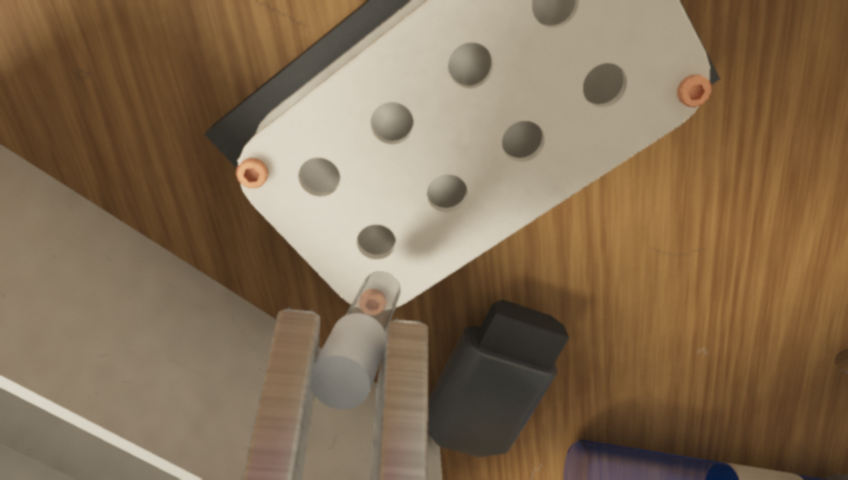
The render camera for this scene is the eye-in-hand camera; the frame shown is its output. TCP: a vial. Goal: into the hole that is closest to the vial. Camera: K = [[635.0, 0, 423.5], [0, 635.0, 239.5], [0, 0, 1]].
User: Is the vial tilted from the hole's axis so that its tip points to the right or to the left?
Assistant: Right

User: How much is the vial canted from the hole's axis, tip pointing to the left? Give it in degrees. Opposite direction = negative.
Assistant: -10

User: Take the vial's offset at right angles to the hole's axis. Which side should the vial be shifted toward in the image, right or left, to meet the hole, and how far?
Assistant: Left, 1.9 mm

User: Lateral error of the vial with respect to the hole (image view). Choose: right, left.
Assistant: Right

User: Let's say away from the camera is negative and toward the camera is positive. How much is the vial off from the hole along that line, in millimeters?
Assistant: -6.2 mm

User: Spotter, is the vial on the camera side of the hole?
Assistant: No

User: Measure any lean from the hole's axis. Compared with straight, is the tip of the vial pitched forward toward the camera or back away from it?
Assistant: The tip is pitched back away from the camera.

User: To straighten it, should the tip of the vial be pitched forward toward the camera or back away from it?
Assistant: The tip should be pitched forward toward the camera.

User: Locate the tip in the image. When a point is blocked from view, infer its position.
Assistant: (382, 287)

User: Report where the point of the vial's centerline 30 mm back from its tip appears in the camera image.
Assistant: (350, 357)

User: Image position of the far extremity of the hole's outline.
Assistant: (375, 259)

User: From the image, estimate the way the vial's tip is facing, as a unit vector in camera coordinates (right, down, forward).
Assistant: [0.12, -0.34, 0.93]

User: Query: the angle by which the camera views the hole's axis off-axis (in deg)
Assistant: 27 degrees

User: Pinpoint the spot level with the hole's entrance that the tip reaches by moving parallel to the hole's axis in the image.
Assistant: (383, 266)

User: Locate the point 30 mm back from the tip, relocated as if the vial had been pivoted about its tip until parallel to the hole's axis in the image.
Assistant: (378, 376)

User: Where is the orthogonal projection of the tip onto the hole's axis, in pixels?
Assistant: (375, 261)
